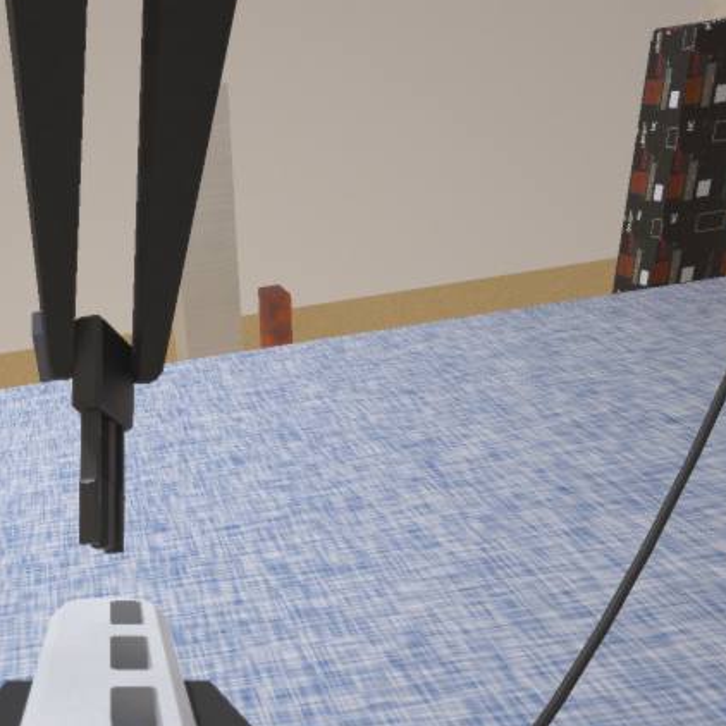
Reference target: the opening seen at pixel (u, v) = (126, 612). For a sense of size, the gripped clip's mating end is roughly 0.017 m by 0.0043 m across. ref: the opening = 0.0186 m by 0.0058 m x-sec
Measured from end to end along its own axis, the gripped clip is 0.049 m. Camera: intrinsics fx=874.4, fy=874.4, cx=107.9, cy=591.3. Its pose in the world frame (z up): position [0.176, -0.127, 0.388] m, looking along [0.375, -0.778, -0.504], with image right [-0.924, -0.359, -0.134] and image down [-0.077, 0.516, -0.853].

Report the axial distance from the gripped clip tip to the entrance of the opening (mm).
5 mm
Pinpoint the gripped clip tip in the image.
[102, 548]
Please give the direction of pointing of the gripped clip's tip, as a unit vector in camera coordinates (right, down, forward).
[-0.01, 0.99, -0.10]
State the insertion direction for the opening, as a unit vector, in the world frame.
[0.00, 0.35, -0.94]
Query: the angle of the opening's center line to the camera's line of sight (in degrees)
77 deg
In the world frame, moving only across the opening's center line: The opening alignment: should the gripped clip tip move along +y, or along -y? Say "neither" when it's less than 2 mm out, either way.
+y
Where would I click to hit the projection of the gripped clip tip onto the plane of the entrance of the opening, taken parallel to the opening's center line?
[102, 569]
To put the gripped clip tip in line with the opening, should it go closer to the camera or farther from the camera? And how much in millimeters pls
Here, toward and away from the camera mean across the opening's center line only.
Closer, 43 mm
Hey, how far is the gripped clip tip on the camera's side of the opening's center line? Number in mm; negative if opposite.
-43
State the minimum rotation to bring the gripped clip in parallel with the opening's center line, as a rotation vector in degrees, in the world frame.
[-16, -6, -2]
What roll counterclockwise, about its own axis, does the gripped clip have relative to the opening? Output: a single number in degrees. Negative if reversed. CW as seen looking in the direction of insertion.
-23
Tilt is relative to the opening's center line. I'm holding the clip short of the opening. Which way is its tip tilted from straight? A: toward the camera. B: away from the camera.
A
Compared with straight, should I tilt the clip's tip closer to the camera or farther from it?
Farther from the camera.
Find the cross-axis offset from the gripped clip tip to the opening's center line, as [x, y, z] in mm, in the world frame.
[-20.4, 35.2, 13.1]
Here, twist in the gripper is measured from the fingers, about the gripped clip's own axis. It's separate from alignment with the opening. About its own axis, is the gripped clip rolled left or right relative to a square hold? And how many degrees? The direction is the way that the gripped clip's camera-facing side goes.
Left, 30 deg
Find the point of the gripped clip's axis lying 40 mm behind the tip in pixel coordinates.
[104, 372]
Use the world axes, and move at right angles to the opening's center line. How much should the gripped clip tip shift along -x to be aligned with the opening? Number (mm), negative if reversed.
20
